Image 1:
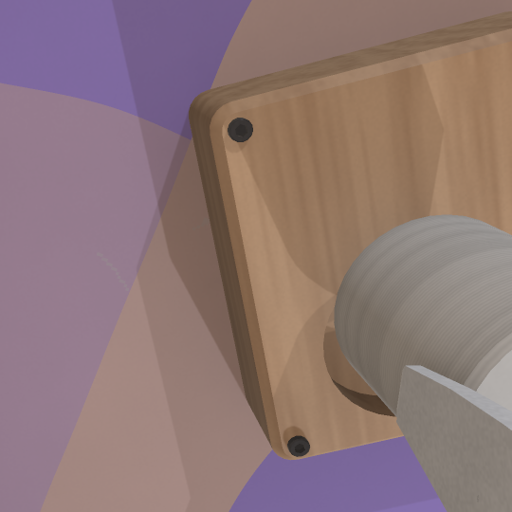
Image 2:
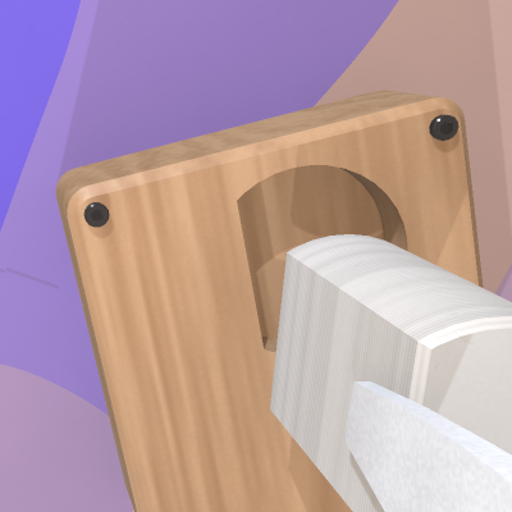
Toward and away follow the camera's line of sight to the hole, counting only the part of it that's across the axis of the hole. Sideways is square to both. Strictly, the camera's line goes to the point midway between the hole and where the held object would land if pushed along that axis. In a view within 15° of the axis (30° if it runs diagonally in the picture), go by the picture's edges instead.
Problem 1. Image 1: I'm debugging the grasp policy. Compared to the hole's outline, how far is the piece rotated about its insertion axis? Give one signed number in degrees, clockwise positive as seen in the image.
15°
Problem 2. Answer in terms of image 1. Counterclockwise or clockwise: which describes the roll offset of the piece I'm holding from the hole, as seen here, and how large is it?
Clockwise, 15°.
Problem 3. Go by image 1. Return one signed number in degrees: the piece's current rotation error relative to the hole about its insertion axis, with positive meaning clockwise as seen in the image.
15
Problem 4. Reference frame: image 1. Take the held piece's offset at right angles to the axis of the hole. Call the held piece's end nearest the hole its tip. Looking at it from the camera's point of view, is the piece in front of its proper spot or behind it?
front
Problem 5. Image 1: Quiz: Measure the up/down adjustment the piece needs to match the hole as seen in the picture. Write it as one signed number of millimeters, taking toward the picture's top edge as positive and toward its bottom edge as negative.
-7 mm
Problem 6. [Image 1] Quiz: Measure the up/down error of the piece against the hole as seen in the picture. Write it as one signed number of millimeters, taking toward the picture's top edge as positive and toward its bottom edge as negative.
+7 mm
